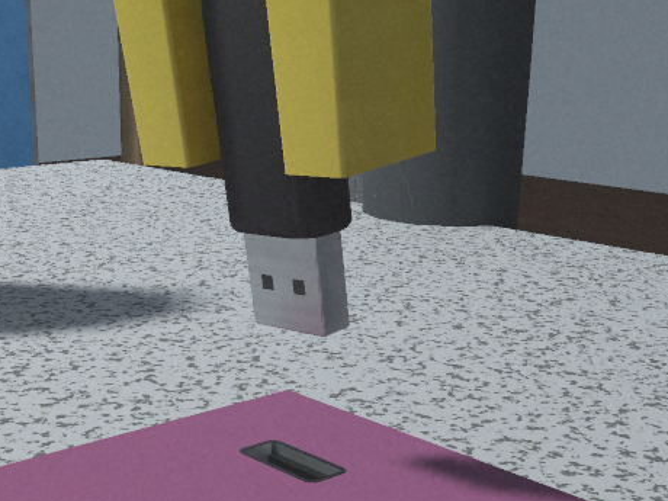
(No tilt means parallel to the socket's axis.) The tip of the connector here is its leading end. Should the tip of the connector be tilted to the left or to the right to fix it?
The tip should be tilted to the left.

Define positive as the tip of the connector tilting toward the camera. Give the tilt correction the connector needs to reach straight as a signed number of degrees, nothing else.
2.3

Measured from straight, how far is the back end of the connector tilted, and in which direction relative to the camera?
2.3°, toward the camera

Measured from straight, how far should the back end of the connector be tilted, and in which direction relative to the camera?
2.3°, away from the camera

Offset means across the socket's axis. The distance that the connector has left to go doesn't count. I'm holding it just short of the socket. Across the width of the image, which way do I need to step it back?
To the left.

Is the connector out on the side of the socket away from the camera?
Yes

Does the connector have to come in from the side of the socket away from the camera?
Yes
